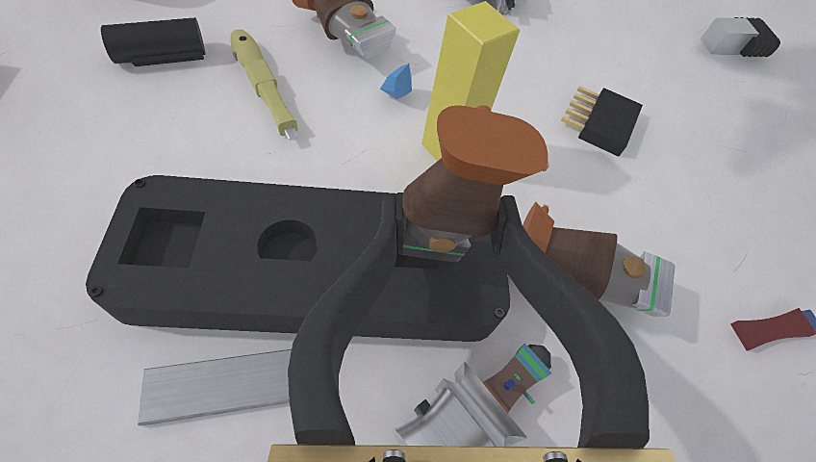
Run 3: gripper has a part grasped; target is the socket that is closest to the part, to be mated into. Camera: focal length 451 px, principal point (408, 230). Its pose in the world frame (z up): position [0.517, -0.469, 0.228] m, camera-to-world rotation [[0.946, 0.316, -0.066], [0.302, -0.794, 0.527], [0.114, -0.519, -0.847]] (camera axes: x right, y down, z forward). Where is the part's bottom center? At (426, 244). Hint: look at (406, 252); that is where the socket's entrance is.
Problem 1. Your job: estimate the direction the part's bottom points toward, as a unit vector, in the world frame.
[-0.15, -0.04, -0.99]
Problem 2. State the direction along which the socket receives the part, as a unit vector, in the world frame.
[0.00, 0.00, -1.00]
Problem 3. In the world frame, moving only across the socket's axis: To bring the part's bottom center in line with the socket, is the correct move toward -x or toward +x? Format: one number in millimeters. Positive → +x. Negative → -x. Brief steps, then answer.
Move to the right ≈ -7.4 mm, along [1.00, 0.07, 0.00]
Move away from the viewer ≈ -3.5 mm, along [-0.07, 1.00, 0.00]
x: -7.4 × 1.0 + -3.5 × -0.07 = -7.2 mm
So: -7.2
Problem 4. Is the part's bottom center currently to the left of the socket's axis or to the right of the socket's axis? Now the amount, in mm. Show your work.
Bottom at (426, 244), socket at (406, 252)
Gap along the axis ≈ 4.7 mm
Pushed straight in, it lands at (424, 250)
Its miss has a component of 17.5 px to the right
Scale that way ≈ 2.36 px/mm
Offset = 17.5 / 2.36 = 7.4 mm
So: Right, 7.4 mm
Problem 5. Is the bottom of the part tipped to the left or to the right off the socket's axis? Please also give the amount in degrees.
Left, 9°
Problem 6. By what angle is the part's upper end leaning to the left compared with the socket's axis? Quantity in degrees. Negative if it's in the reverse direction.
-9
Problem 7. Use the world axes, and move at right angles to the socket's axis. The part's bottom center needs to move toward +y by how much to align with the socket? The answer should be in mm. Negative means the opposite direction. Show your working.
Move to the right ≈ -7.4 mm, along [1.00, 0.07, 0.00]
Move away from the viewer ≈ -3.5 mm, along [-0.07, 1.00, 0.00]
y: -7.4 × 0.07 + -3.5 × 1.0 = -4.0 mm
So: -4.0
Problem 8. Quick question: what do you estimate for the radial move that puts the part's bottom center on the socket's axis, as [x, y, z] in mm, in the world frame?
[-7.1, -4.0, 0.0]
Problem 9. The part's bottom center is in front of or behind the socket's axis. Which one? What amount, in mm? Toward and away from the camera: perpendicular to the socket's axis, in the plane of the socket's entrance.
Behind, 3.5 mm
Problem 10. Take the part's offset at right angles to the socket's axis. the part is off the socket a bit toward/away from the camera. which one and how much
away, 3.5 mm
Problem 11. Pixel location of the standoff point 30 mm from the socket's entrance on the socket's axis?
(415, 213)
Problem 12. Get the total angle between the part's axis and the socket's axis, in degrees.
9°
